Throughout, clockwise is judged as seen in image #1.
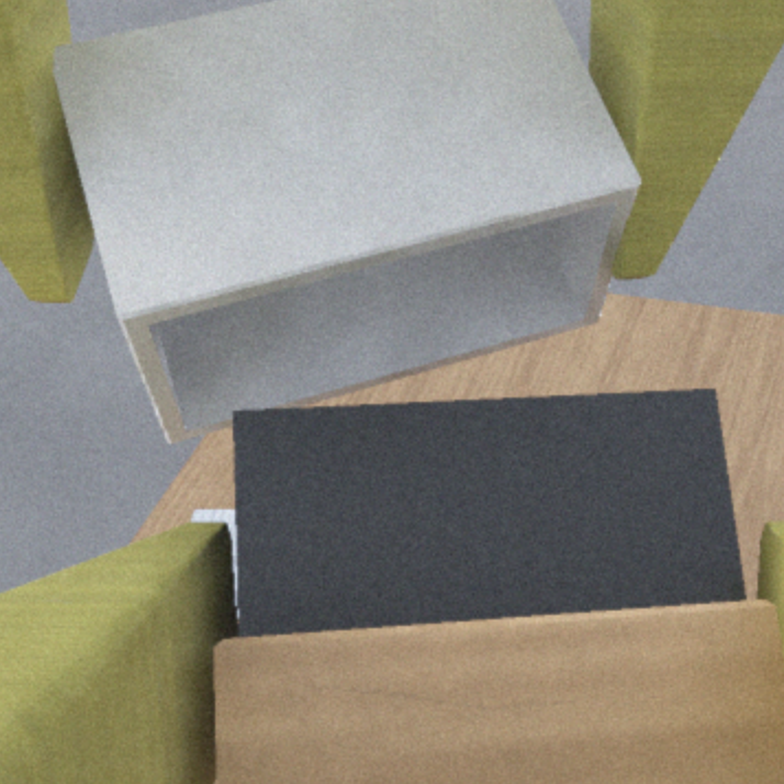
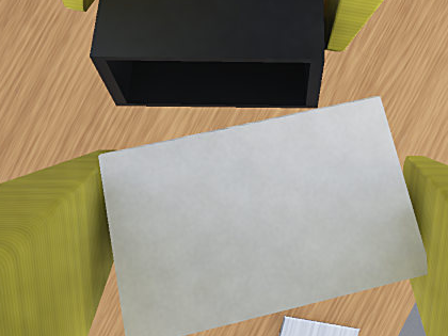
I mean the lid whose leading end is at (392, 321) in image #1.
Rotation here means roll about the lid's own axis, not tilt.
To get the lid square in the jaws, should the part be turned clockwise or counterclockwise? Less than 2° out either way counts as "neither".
neither
